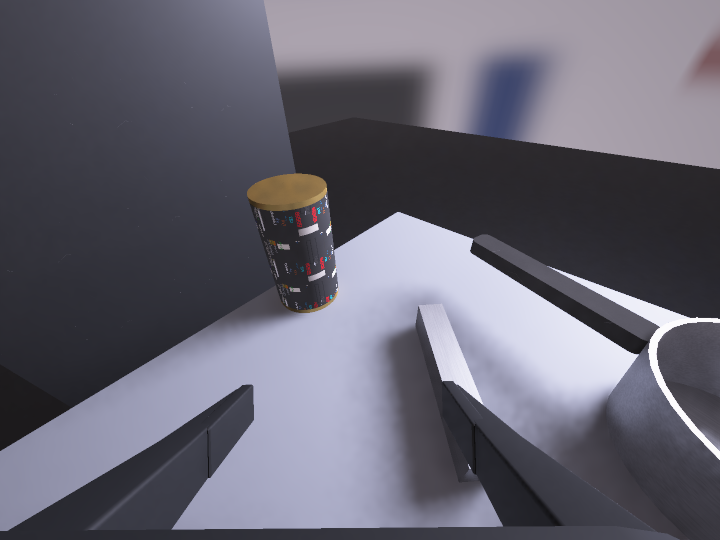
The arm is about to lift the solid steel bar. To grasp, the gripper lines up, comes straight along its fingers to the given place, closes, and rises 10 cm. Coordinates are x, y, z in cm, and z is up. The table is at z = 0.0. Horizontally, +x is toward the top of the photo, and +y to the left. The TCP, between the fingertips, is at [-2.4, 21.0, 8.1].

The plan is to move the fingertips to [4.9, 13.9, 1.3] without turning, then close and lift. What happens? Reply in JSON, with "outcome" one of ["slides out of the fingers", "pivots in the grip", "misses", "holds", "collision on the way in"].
{"outcome": "holds"}
